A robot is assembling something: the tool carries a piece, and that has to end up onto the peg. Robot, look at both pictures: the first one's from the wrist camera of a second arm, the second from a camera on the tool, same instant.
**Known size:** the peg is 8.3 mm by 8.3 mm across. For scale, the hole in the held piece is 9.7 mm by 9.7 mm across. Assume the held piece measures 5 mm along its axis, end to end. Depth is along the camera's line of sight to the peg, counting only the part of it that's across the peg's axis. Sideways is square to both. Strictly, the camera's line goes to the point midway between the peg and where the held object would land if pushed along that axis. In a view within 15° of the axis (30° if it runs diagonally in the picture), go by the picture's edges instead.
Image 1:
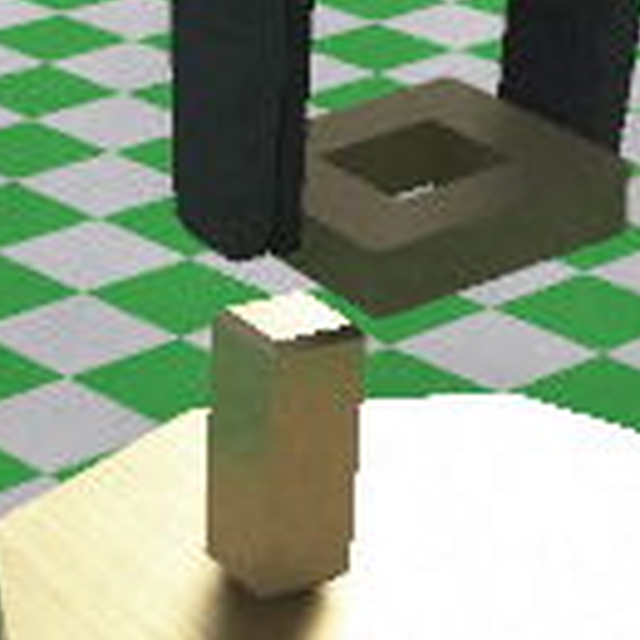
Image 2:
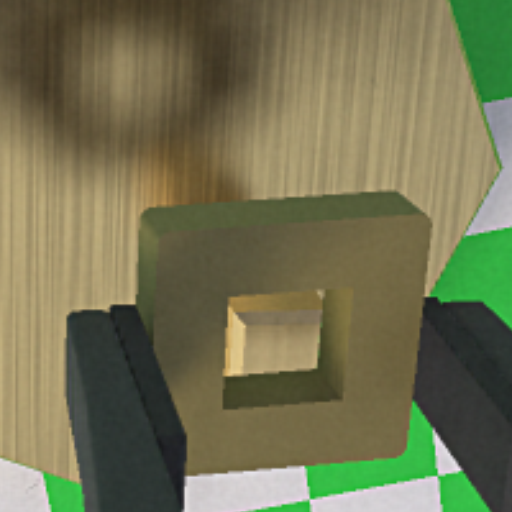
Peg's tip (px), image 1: (289,315)
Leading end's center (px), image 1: (415,226)
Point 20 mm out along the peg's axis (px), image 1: (304,45)
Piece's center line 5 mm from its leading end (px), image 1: (414,158)
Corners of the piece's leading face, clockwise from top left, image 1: (206,219), (449,139), (633,233), (376,324)
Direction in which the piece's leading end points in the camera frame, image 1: [0.09, 0.80, 0.59]
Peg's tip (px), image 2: (280,357)
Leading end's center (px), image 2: (263,319)
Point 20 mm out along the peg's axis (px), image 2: (352,488)
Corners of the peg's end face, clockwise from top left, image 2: (245,325), (320,323), (314,389), (240,391)
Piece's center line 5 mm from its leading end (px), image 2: (287,349)
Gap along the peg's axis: 9 mm
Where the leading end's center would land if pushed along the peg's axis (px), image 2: (236,271)
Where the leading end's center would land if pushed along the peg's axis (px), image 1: (405,345)
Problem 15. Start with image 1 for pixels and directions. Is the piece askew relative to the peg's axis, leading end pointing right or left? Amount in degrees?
Right, 5°
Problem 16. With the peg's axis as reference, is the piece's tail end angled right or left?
Left
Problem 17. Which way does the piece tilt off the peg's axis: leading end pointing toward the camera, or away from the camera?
Away
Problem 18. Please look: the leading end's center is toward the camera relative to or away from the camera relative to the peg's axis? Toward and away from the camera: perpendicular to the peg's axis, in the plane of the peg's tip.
Toward
